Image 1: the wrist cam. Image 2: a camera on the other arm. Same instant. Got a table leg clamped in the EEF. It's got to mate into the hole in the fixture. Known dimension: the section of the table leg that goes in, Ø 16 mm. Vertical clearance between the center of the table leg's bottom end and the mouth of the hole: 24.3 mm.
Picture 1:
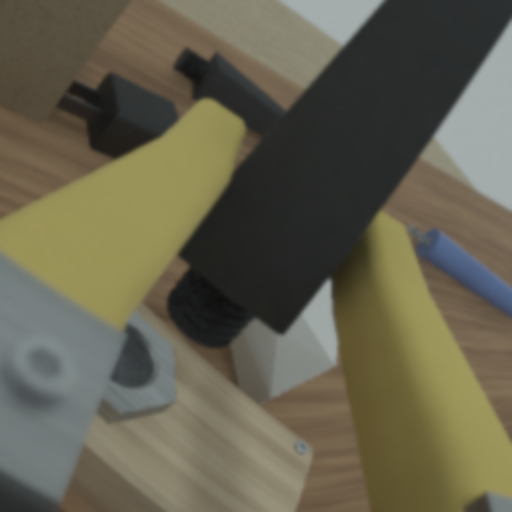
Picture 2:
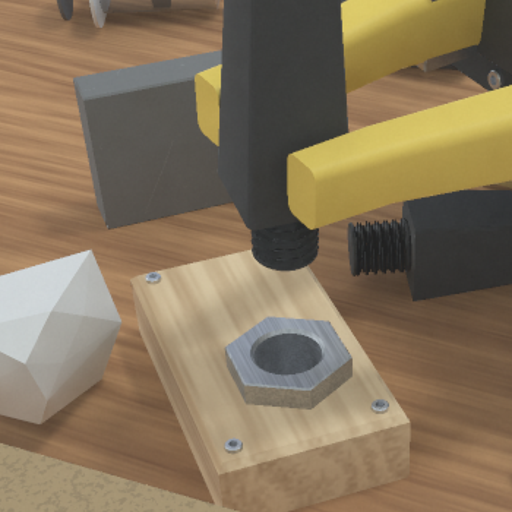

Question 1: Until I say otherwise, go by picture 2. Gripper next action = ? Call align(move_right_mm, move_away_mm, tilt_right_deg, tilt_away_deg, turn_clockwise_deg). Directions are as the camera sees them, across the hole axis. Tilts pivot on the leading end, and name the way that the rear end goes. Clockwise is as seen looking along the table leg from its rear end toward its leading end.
align(-1.0, -5.9, -3, 5, 0)
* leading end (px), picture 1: (200, 318)
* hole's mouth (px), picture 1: (123, 352)
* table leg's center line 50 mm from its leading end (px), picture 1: (359, 125)
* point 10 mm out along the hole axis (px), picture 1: (147, 330)
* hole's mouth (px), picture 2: (287, 351)
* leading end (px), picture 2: (285, 251)
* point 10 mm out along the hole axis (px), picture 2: (285, 317)
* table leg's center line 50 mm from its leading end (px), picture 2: (282, 47)
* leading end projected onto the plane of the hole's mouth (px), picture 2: (290, 336)
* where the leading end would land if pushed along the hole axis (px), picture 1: (136, 375)
